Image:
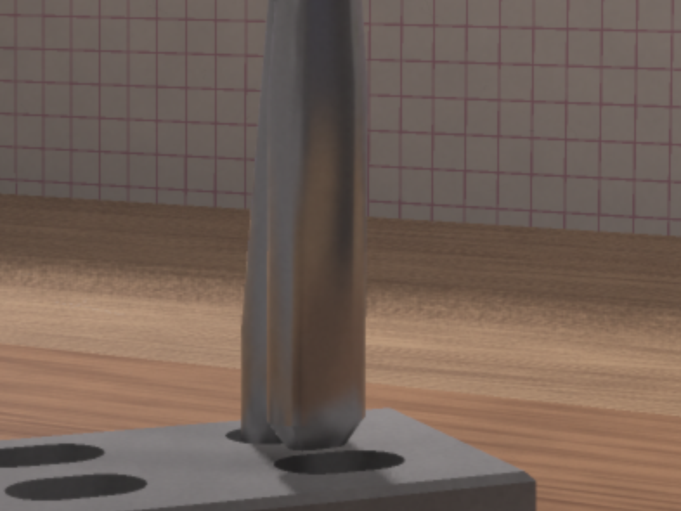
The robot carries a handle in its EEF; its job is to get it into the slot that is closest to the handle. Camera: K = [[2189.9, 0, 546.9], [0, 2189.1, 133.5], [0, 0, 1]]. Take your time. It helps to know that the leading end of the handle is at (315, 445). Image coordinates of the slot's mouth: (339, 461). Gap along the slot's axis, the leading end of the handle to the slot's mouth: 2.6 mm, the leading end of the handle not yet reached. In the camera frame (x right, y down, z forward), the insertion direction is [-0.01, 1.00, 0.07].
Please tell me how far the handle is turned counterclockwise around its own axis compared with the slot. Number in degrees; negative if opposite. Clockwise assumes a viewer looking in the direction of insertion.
6
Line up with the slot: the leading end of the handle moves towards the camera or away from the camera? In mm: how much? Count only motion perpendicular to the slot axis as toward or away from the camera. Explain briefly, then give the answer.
Lower end at (315, 445), slot at (339, 461)
Gap along the axis ≈ 2.6 mm
Pushed straight in, it lands at (315, 463)
Its miss has a component of 1.5 px towards the camera
Scale that way ≈ 1.57 px/mm
Offset = 1.5 / 1.57 = 1.0 mm
Final answer: 1.0 mm away
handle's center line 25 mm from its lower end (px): (317, 270)
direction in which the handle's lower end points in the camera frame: [-0.01, 1.00, 0.08]
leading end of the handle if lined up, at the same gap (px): (339, 443)
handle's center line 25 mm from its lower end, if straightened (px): (317, 270)
